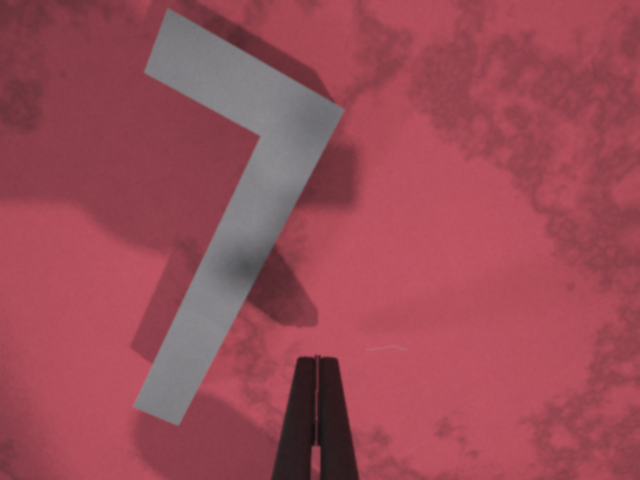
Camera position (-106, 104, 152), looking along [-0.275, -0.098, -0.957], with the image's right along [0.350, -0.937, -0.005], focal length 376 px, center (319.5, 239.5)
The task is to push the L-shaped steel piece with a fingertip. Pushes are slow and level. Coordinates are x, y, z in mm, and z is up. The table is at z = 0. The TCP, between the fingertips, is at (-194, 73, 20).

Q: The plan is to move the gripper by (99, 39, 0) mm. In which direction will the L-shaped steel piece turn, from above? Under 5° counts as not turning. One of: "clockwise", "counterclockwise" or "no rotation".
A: counterclockwise
